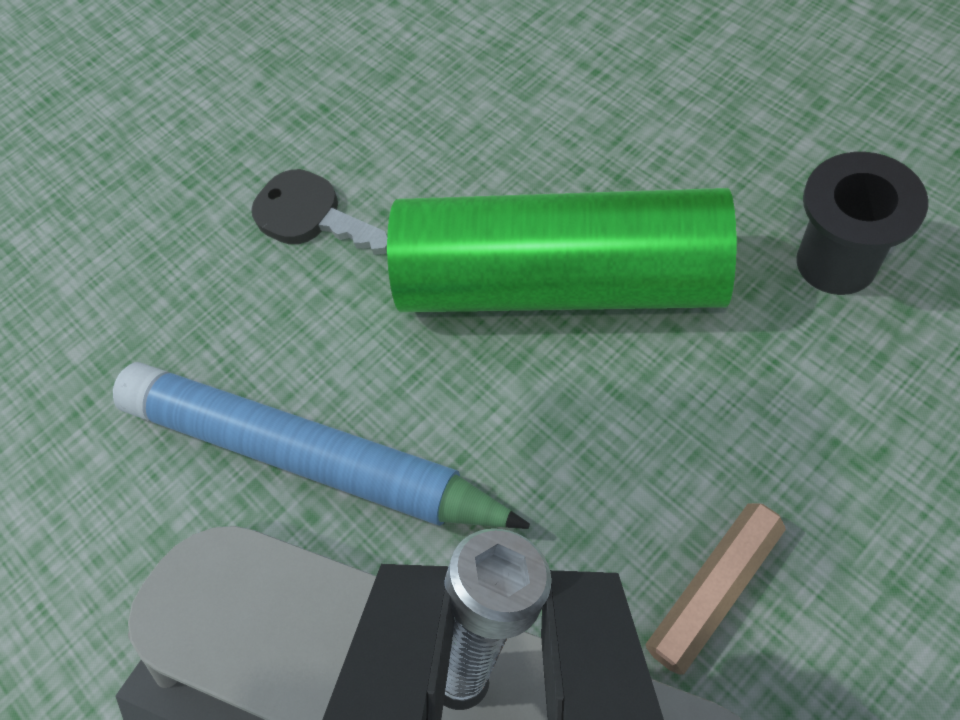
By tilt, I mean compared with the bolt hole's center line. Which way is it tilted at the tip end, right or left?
left
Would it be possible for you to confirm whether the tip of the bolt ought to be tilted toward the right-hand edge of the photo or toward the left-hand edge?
It ought to be tilted toward the right-hand edge.
